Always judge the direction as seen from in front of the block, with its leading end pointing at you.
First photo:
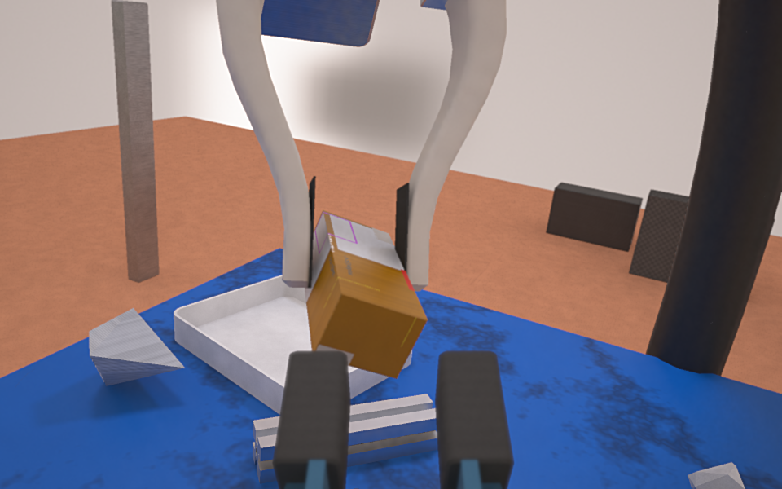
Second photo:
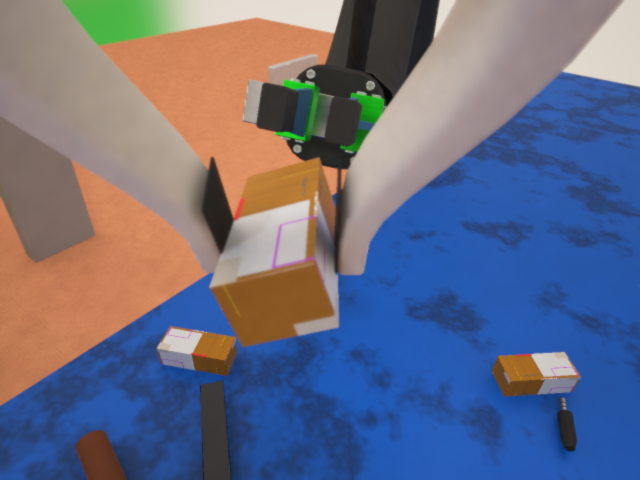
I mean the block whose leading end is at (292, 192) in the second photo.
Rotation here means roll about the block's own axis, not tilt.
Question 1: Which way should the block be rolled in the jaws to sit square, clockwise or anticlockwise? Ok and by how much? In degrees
17.1° anticlockwise

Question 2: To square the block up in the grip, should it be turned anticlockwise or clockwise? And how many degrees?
17.1° anticlockwise

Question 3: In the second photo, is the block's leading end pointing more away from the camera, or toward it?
away
